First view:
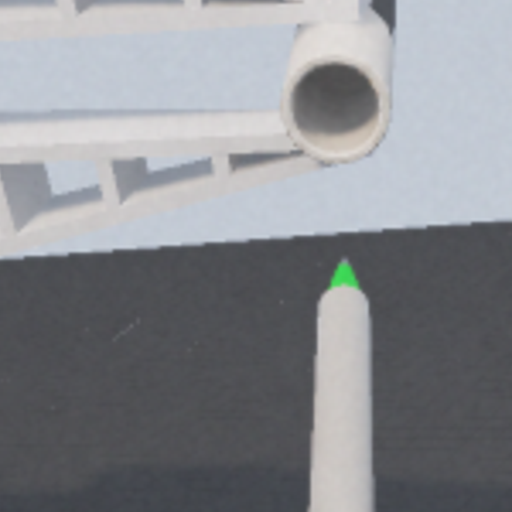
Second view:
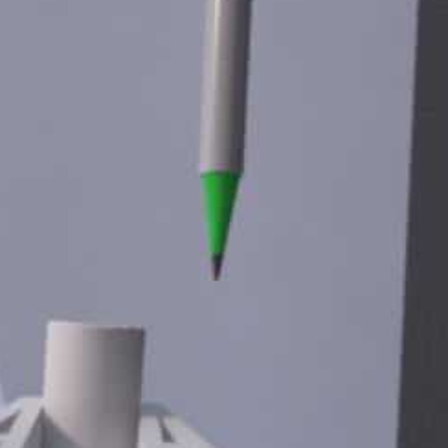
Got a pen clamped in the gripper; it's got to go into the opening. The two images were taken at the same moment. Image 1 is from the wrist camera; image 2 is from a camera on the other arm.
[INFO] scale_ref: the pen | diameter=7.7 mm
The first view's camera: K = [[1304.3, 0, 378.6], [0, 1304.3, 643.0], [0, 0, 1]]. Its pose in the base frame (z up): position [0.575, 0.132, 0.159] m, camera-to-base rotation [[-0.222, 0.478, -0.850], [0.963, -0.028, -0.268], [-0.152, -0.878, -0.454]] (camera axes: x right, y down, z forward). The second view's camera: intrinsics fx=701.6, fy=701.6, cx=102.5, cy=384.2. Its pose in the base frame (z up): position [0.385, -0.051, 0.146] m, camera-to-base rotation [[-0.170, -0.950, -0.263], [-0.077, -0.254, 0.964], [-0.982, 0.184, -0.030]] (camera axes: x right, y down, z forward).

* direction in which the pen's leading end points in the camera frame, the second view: [-0.04, 1.00, 0.05]
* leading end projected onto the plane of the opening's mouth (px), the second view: (211, 332)
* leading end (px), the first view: (344, 259)
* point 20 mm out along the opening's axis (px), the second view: (105, 210)
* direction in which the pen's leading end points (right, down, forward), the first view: [-0.02, -0.64, 0.76]
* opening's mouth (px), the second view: (97, 324)
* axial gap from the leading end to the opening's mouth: 9 mm
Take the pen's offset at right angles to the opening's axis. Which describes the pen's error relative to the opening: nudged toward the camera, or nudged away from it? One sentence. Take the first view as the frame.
It's nudged away from the camera.
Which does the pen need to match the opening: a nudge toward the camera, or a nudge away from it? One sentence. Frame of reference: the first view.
It needs a nudge toward the camera.
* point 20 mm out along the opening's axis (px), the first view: (329, 160)
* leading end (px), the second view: (216, 280)
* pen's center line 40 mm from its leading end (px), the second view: (227, 49)
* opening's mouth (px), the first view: (335, 110)
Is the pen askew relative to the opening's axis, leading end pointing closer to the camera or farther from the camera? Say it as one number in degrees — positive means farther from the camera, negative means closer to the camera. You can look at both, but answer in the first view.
2.2
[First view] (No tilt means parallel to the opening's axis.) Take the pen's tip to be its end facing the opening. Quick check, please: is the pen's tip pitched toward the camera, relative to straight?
No
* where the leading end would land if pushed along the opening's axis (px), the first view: (346, 234)
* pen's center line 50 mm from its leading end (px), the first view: (342, 416)
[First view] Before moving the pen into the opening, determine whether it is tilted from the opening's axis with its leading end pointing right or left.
left
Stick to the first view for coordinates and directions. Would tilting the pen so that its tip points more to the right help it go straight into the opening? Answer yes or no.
yes
